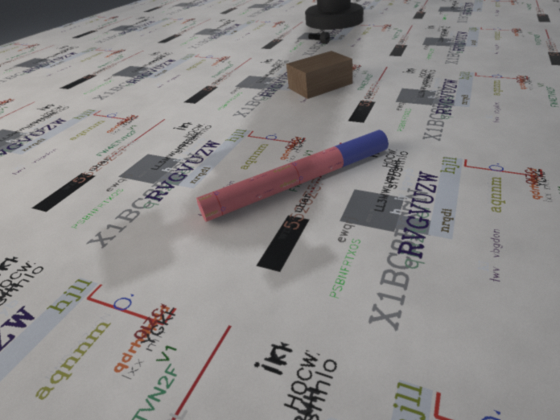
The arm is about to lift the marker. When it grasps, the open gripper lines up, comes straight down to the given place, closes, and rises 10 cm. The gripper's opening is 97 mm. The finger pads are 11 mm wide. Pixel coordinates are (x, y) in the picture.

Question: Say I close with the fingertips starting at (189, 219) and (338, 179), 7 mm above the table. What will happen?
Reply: It slips out as the fingers close.
